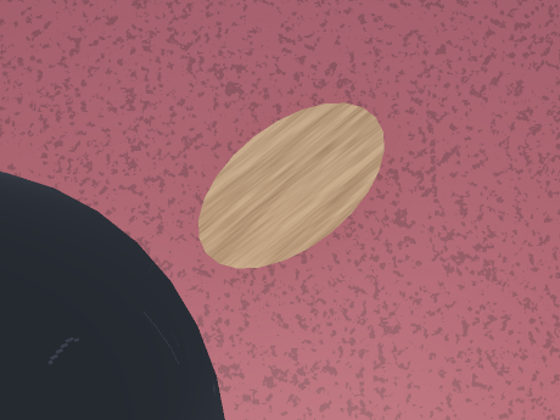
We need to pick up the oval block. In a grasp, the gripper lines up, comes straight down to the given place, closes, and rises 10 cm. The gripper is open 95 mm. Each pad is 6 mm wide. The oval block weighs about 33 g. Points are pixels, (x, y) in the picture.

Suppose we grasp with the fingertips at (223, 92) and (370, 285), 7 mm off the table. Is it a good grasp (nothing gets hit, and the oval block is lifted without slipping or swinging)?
Yes.
